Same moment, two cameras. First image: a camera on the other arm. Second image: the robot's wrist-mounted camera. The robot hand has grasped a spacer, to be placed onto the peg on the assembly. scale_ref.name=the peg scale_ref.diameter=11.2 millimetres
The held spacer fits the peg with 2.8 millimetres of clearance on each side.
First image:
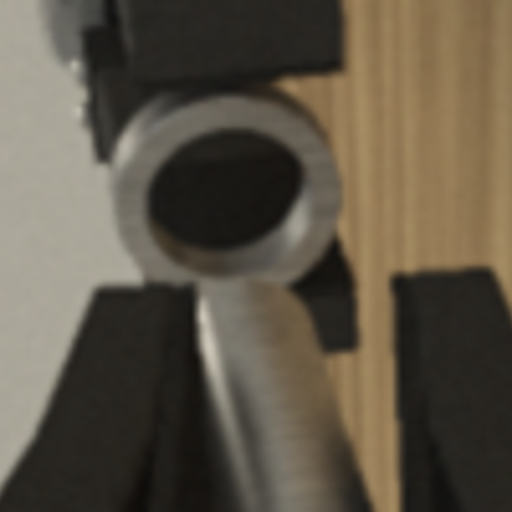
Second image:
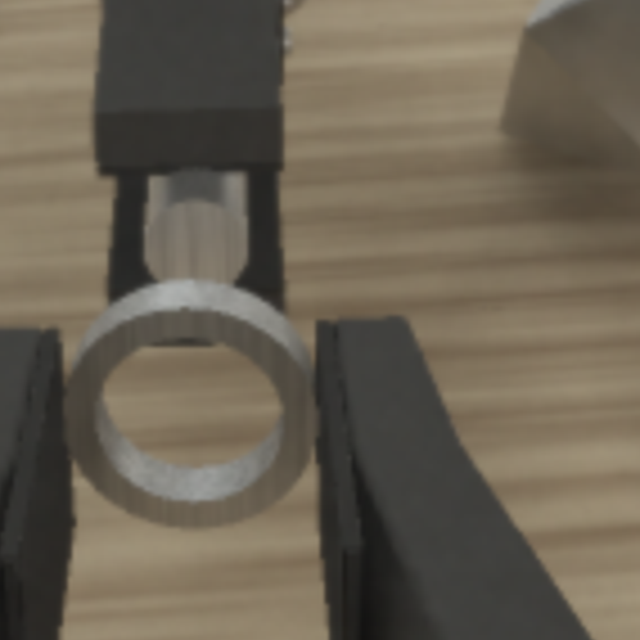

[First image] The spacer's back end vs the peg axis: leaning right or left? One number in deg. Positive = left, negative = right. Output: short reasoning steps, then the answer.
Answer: Leading end at (229, 204)
10 mm back along its center line: (218, 160)
If it were straight, that would be at (218, 164)
The difference has a component of 1.6 px right
At about 9.62 px/mm, that's 1.6 / 9.62 = 0.2 mm
Its back end leans asin(0.2 / 10) = 1° that way, so its leading end points left
Answer: -1
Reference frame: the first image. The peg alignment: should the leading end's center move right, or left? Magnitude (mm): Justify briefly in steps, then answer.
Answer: Leading end at (229, 204), peg at (247, 338)
Gap along the axis ≈ 27.7 mm
Pushed straight on, it lands at (268, 336)
Its miss has a component of 20.6 px right
Scale that way ≈ 11.62 px/mm
Offset = 20.6 / 11.62 = 1.8 mm
Answer: 1.8 mm left
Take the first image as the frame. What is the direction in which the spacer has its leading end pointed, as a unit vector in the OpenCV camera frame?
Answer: [0.15, 0.43, -0.89]
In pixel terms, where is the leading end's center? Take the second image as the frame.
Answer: (193, 390)
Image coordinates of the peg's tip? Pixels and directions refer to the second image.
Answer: (195, 248)
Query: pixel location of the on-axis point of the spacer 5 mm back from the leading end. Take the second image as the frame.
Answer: (190, 417)
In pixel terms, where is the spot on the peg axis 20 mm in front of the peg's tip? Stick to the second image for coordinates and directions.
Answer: (193, 334)
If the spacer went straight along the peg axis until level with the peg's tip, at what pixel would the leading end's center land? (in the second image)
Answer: (196, 264)
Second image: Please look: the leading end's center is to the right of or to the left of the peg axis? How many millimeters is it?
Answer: 0.2 mm right
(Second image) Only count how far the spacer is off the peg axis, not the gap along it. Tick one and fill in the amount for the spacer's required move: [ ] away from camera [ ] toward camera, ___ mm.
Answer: Toward camera, 1.8 mm
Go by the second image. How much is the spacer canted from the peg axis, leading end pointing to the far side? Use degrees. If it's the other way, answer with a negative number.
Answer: -1
